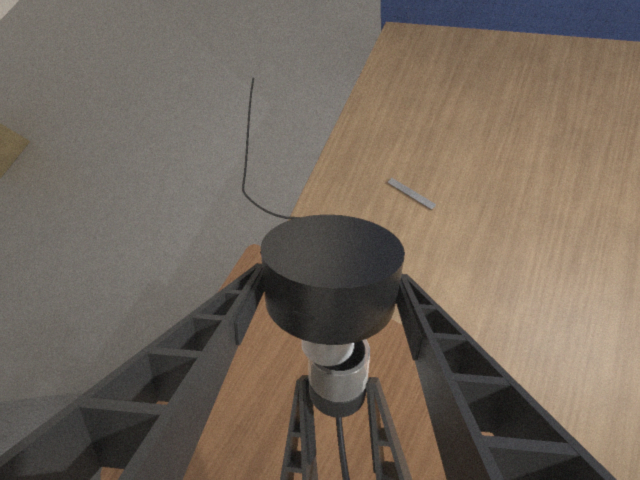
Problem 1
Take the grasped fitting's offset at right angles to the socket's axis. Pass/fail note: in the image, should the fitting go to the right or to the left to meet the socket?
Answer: To the right

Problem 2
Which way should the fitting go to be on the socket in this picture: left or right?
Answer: right

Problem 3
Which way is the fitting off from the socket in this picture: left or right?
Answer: left

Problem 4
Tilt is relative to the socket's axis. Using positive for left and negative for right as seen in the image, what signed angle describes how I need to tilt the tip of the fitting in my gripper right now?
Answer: -2°
